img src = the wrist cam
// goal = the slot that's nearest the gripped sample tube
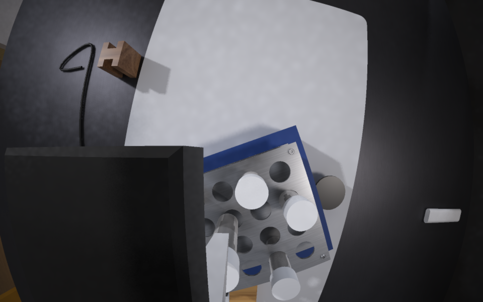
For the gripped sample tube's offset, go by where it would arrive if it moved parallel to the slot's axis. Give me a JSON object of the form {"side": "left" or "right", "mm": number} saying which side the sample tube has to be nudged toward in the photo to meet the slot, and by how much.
{"side": "right", "mm": 2.6}
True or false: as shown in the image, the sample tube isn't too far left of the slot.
False
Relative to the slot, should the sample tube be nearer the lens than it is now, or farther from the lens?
Nearer
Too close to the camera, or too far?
Too far.
